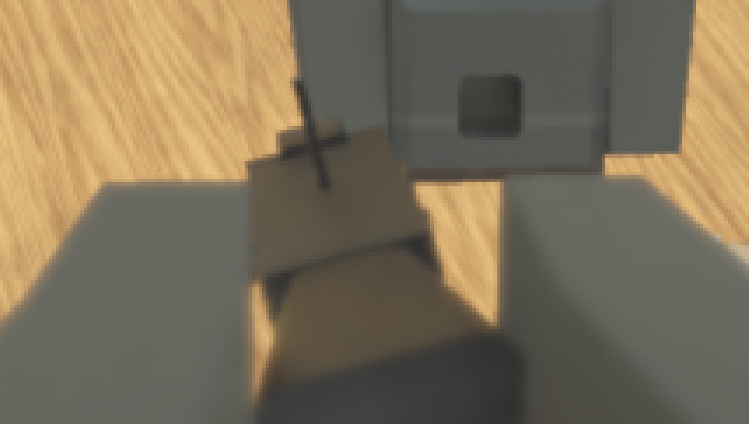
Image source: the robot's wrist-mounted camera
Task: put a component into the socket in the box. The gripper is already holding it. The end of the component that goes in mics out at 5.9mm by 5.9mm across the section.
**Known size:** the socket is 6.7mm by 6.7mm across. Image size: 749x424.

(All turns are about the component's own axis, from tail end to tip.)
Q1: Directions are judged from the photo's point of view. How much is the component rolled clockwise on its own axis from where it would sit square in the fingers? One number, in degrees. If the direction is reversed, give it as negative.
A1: -14

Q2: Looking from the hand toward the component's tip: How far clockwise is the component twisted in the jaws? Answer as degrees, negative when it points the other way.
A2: -14
